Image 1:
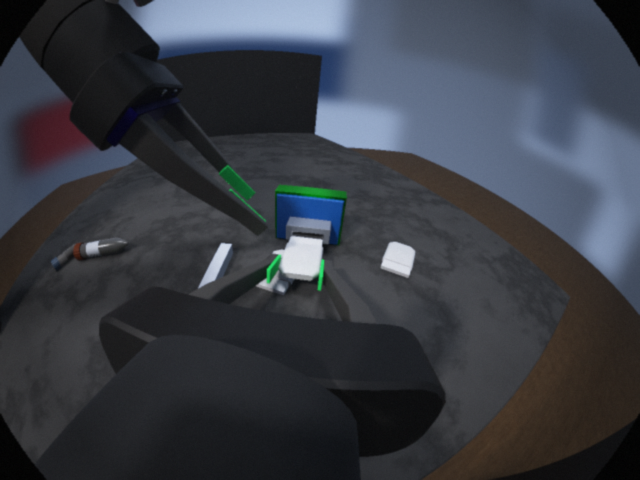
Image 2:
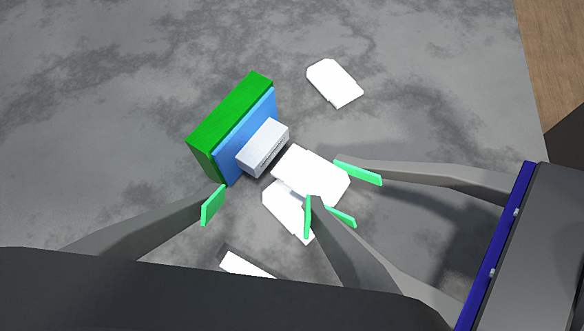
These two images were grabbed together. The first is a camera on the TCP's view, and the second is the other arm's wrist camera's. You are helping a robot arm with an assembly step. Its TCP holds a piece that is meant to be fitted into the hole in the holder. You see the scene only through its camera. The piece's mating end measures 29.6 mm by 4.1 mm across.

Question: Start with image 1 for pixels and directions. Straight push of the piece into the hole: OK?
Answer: Yes. It's lined up and straight, so guide it straight in.
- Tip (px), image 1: [306, 239]
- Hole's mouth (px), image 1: [307, 234]
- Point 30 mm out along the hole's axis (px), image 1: [303, 253]
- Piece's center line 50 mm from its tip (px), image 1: [297, 275]
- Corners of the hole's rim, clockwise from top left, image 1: [292, 231], [323, 234], [323, 238], [292, 235]
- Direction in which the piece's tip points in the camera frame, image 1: [0.08, -0.54, 0.84]
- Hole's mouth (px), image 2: [272, 153]
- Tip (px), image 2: [282, 158]
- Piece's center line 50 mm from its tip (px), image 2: [340, 193]
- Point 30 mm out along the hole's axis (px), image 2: [306, 173]
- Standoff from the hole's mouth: 8.6 mm
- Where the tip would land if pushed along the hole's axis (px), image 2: [272, 153]
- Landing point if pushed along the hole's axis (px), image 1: [307, 234]
